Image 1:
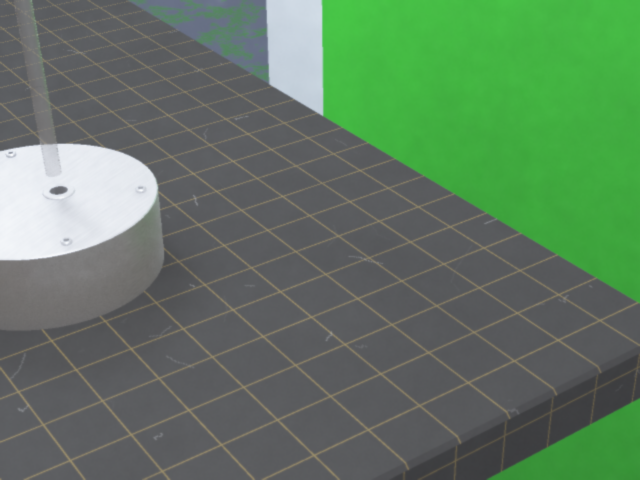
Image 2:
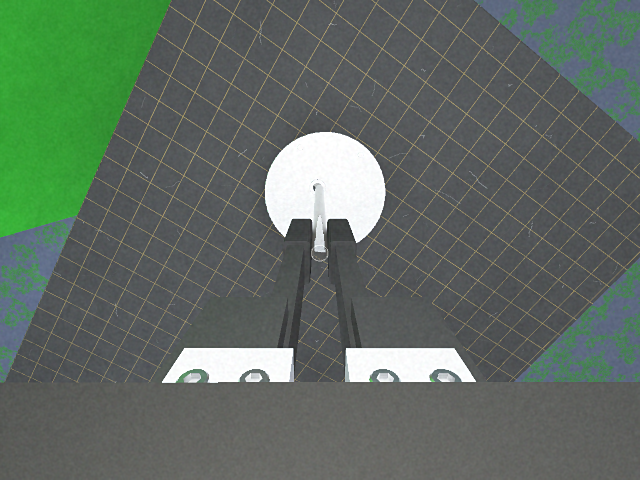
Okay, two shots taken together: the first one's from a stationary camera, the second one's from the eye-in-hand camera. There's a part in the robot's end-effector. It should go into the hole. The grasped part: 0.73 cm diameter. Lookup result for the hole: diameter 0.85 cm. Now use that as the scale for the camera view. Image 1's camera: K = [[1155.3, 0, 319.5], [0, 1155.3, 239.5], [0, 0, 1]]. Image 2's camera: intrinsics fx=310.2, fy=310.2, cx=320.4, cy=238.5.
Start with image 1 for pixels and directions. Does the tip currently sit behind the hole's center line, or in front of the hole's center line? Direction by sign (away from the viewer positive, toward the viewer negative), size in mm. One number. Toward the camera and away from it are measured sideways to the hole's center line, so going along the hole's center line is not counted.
-1.4

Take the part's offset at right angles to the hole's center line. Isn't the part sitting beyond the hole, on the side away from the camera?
No

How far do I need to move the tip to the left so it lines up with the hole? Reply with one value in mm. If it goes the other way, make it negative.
-1.0

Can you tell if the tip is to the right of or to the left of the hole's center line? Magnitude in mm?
1.0 mm left

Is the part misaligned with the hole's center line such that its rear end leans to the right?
No
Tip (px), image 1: (53, 173)
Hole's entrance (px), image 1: (58, 190)
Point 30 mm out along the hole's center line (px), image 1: (50, 130)
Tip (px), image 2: (319, 189)
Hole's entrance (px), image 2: (317, 187)
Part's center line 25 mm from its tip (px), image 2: (319, 194)
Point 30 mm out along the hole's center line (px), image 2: (317, 192)
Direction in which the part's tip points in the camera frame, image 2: [-0.01, -0.32, 0.95]
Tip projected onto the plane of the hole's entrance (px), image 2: (319, 187)
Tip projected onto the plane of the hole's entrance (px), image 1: (56, 192)

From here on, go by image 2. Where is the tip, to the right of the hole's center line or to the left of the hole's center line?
Right

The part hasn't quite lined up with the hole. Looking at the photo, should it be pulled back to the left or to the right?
It should be pulled back to the left.

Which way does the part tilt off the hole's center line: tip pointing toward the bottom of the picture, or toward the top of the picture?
Up

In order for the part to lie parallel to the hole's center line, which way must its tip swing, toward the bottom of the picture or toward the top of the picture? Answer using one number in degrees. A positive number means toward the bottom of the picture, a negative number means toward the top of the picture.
2.0
